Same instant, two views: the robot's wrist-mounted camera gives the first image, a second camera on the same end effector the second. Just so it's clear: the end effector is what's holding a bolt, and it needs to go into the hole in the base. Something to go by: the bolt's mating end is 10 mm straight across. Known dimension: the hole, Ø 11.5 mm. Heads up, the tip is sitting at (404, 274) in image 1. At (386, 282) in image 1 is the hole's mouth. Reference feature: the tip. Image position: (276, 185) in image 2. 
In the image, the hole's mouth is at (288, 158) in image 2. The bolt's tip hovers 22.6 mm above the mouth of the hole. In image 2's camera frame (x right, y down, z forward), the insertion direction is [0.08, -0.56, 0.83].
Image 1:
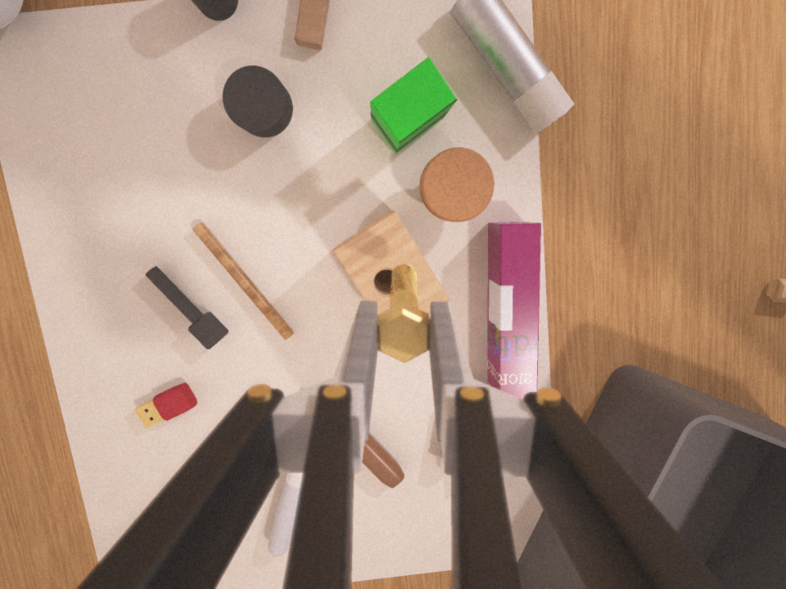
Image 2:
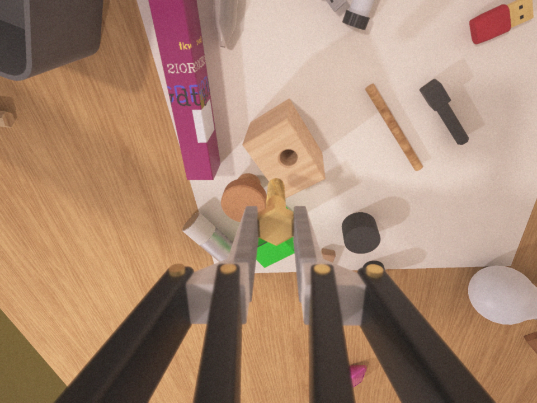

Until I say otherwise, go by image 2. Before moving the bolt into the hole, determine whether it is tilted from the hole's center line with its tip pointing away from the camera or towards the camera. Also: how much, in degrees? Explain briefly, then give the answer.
Tip at (276, 185)
50 mm back along its center line: (275, 223)
If it were straight, that would be at (269, 242)
The difference has a component of 18.1 px towards the camera
At about 1.73 px/mm, that's 18.1 / 1.73 = 10.5 mm
Its tail end leans asin(10.5 / 50) = 12° that way, so its tip points away from the camera
Answer: 12° away

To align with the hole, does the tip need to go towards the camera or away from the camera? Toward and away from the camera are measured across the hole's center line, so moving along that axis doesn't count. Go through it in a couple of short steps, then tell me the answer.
Tip at (276, 185), hole at (288, 158)
Gap along the axis ≈ 22.6 mm
Pushed straight in, it lands at (278, 167)
Its miss has a component of 9.8 px away from the camera
Scale that way ≈ 1.42 px/mm
Offset = 9.8 / 1.42 = 6.9 mm
Answer: Towards

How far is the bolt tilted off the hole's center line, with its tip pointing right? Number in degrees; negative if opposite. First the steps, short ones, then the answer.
Tip at (276, 185)
50 mm back along its center line: (275, 223)
If it were straight, that would be at (269, 242)
The difference has a component of 4.8 px right
At about 2.23 px/mm, that's 4.8 / 2.23 = 2.2 mm
Its tail end leans asin(2.2 / 50) = 3° that way, so its tip points left
Answer: -3

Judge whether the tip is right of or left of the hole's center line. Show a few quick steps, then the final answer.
Tip at (276, 185), hole at (288, 158)
Gap along the axis ≈ 22.6 mm
Pushed straight in, it lands at (278, 167)
Its miss has a component of 9.4 px left
Scale that way ≈ 1.58 px/mm
Offset = 9.4 / 1.58 = 5.9 mm
Answer: Left

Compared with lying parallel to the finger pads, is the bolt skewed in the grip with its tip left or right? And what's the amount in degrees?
0°
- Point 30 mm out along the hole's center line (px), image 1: (388, 294)
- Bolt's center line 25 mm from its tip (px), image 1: (403, 299)
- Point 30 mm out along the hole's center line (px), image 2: (286, 182)
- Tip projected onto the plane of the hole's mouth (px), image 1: (401, 268)
